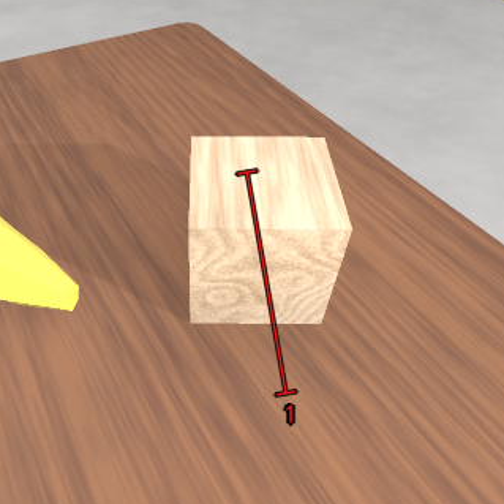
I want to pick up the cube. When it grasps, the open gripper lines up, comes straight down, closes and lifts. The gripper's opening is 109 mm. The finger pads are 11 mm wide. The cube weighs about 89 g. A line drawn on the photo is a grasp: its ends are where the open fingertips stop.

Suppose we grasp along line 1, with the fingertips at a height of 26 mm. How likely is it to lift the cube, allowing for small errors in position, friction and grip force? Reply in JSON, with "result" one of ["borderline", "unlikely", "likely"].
{"result": "likely"}
